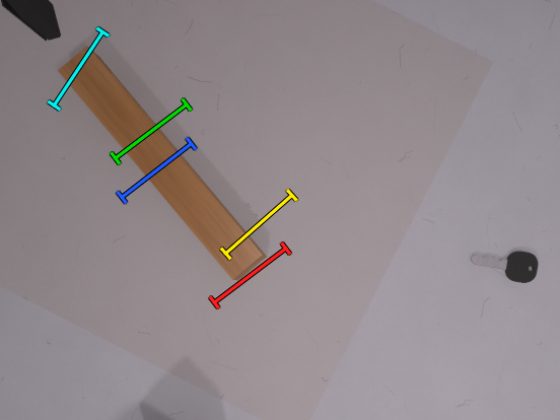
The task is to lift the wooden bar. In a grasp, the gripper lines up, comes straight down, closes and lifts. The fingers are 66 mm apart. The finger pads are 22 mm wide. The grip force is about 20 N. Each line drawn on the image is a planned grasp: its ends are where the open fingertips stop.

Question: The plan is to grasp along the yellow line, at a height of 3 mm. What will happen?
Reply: A finger hits the wooden bar on the way in.
